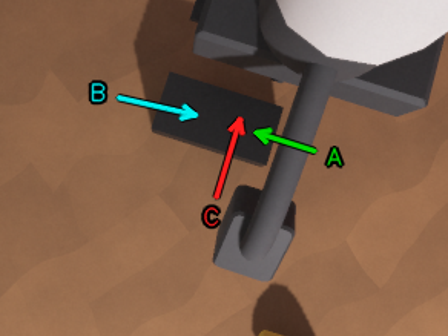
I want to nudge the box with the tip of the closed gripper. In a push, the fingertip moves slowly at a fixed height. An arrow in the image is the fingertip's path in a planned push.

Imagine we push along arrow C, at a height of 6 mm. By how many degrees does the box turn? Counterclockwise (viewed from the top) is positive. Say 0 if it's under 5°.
36
